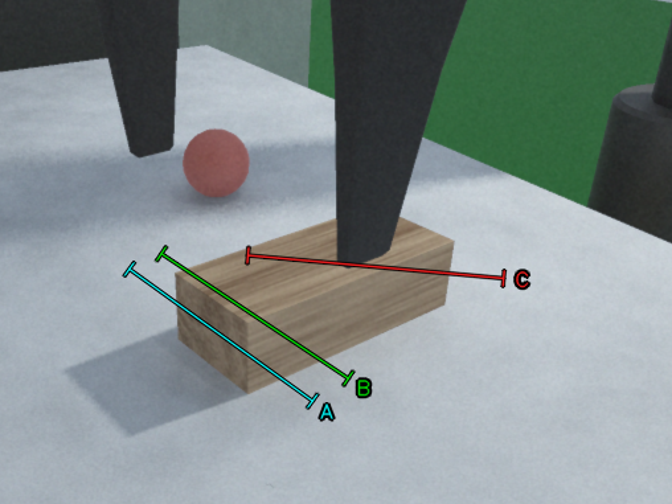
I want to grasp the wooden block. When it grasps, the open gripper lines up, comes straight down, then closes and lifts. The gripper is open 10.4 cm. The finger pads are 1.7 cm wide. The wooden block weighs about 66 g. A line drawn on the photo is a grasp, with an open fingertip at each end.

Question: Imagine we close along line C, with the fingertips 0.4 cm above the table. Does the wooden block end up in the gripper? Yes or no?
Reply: No
